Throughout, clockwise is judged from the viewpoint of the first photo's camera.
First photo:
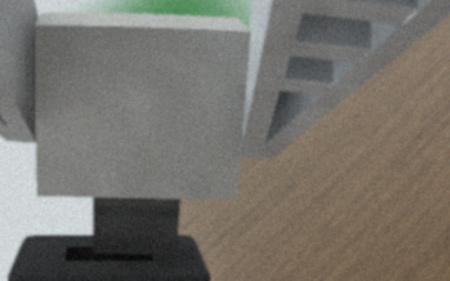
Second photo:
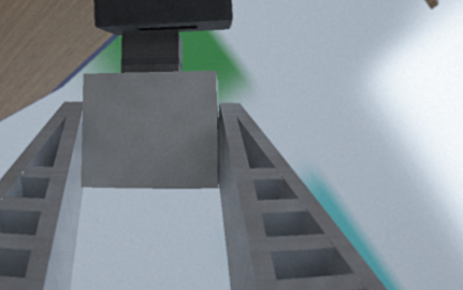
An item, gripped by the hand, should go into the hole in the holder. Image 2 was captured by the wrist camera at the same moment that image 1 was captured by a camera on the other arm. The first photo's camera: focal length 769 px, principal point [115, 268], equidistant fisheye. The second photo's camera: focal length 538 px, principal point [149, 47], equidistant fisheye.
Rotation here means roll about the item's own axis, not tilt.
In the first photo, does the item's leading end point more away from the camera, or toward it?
Away
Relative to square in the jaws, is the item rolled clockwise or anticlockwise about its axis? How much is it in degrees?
8° anticlockwise
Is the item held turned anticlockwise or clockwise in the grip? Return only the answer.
Anticlockwise
